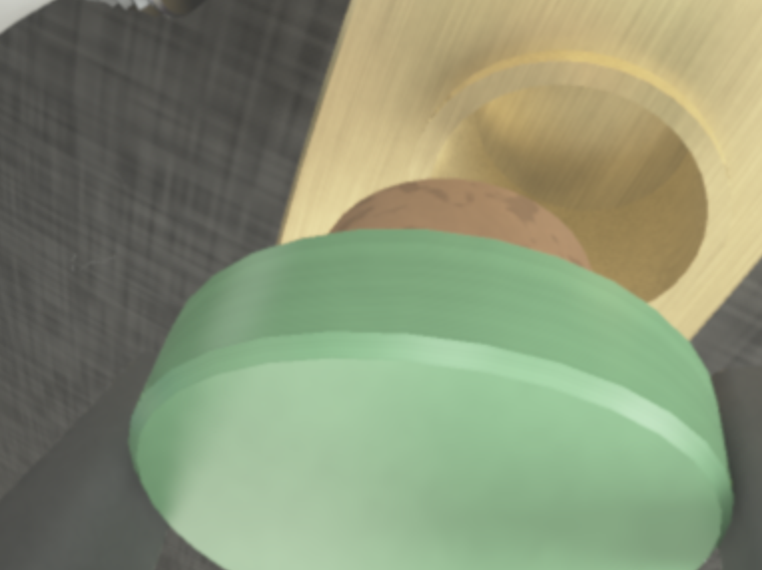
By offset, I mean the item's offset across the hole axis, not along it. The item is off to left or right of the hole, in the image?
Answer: Left

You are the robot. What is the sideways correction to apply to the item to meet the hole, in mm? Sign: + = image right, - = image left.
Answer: +9.9 mm

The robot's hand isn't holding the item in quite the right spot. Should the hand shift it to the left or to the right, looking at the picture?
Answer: It should shift it to the right.

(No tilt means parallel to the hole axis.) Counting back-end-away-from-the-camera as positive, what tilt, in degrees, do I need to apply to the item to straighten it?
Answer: -3 degrees

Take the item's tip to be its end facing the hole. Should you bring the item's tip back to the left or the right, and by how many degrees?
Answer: The right, 8°
